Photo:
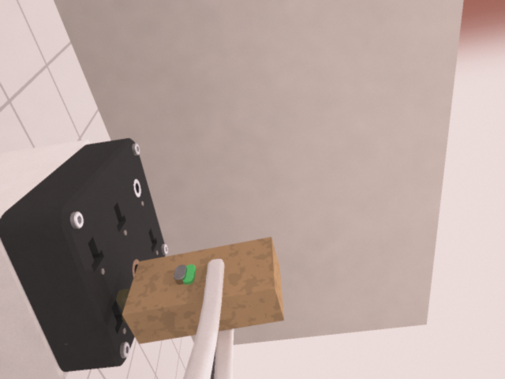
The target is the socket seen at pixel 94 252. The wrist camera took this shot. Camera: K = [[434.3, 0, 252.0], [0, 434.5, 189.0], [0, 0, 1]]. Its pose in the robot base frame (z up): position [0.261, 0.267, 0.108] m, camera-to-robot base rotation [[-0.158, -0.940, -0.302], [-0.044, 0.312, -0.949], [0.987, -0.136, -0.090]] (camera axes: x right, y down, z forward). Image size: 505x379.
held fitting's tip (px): (122, 304)
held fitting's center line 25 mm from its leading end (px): (193, 291)
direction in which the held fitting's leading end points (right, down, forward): [-0.97, 0.20, 0.12]
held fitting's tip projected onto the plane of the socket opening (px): (111, 305)
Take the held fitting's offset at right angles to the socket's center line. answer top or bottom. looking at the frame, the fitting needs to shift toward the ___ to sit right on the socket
top
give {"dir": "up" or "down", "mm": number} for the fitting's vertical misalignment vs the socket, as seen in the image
{"dir": "down", "mm": 18}
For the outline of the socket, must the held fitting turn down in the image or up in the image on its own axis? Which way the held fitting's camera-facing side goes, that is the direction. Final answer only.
up
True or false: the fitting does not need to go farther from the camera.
True
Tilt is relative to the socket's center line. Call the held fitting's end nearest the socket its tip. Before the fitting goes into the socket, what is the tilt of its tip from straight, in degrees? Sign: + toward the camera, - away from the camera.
-2°
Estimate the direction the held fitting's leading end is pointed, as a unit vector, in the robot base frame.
[-0.07, -0.01, -1.00]
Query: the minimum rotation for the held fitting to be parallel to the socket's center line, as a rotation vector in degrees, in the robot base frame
[1, -4, 0]
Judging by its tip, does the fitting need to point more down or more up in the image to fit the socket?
up
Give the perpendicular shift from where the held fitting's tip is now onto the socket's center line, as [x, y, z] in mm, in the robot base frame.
[20.2, 0.8, 0.0]
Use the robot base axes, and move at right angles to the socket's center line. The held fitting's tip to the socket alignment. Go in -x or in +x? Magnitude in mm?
20 mm +x
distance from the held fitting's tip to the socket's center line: 20 mm
